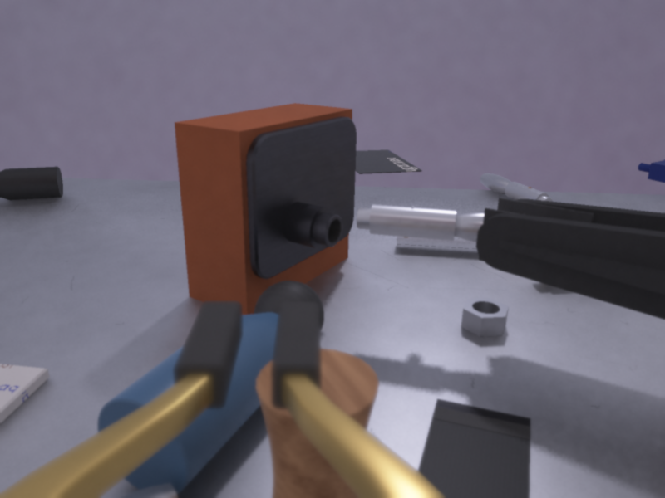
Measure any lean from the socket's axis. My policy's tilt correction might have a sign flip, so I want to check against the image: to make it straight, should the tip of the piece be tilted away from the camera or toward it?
The tip should be tilted away from the camera.

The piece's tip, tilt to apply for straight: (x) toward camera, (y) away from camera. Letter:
y

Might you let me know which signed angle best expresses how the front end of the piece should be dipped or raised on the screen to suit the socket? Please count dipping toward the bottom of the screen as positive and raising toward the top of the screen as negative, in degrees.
-8°

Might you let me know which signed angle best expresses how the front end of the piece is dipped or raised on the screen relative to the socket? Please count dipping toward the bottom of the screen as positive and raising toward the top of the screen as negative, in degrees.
+8°

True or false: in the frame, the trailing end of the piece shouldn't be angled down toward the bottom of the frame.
False

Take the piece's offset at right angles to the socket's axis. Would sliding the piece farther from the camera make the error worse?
No

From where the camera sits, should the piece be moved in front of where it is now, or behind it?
behind

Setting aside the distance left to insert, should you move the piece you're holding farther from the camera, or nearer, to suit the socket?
Farther

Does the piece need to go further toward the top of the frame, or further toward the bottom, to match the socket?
Further toward the bottom
